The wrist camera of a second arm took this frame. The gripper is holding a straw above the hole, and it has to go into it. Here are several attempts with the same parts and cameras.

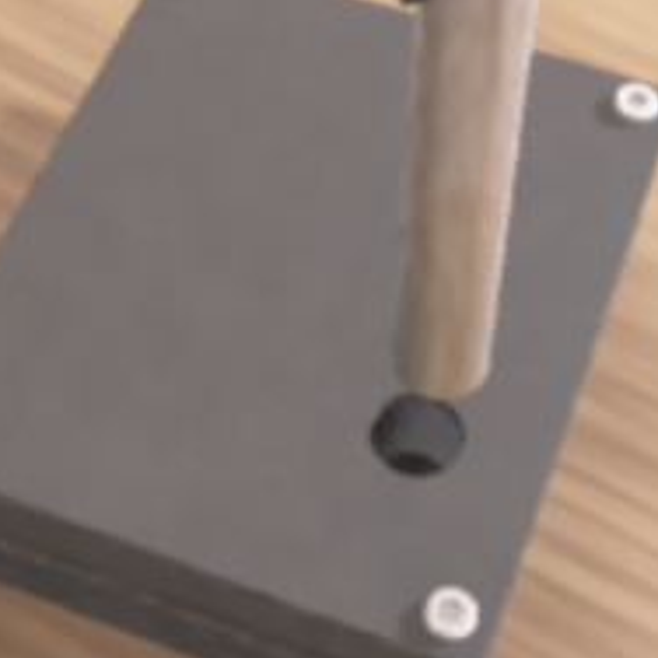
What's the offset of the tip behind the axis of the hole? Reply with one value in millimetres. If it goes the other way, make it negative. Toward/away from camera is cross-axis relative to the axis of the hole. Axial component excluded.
-3.7
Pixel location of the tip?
x=440, y=362
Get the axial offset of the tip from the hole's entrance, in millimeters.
24.4 mm

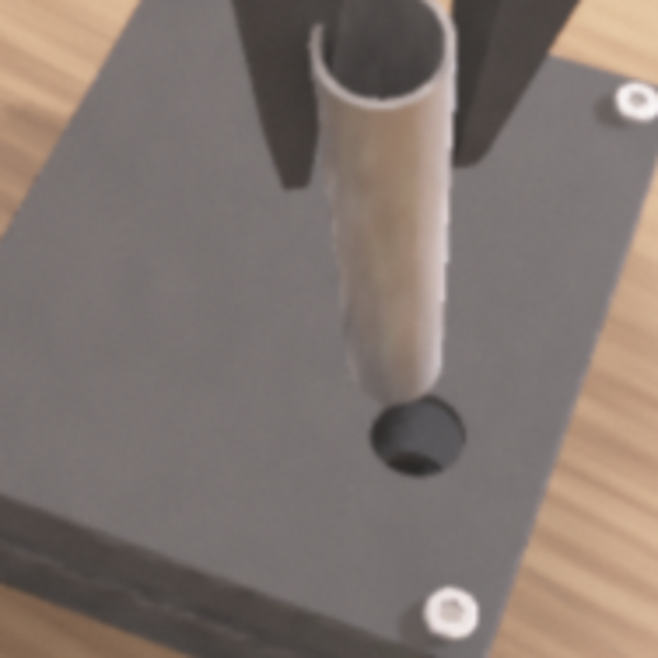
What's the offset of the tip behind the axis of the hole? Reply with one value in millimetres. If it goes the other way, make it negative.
-1.7
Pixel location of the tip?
x=394, y=360
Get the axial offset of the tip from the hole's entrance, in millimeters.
20.0 mm

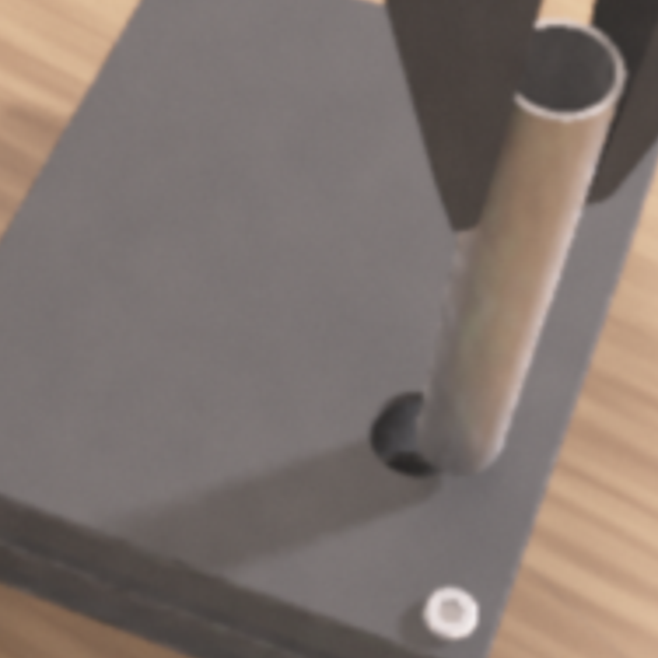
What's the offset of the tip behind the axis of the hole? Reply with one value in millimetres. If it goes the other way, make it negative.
-1.2
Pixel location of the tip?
x=458, y=436
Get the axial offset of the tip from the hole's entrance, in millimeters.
3.7 mm
